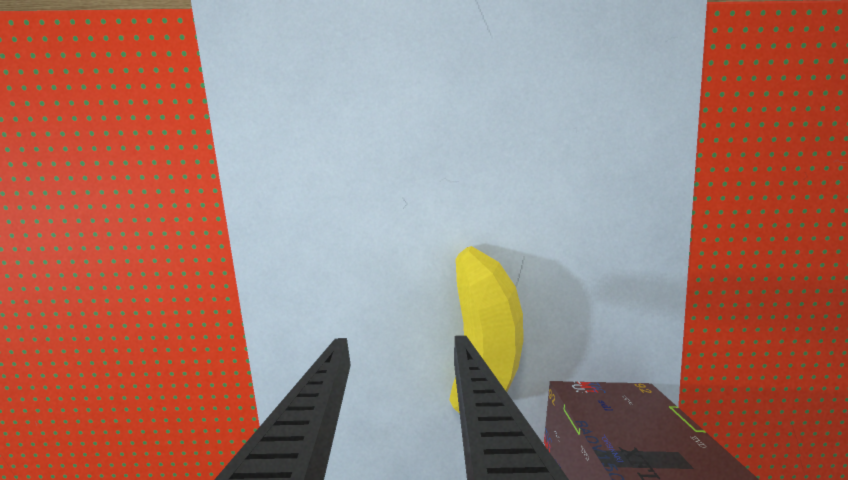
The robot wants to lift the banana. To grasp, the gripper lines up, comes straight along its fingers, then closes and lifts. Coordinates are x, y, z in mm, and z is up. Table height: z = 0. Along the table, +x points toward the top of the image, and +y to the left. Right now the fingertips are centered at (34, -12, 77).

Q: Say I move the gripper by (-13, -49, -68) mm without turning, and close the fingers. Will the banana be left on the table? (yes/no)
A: no

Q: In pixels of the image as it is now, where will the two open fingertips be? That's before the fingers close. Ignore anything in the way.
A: (454, 316) and (524, 315)

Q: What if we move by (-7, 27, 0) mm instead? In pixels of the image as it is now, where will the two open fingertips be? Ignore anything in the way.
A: (283, 368) and (387, 366)

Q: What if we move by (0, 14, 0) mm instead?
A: (314, 351) and (419, 349)
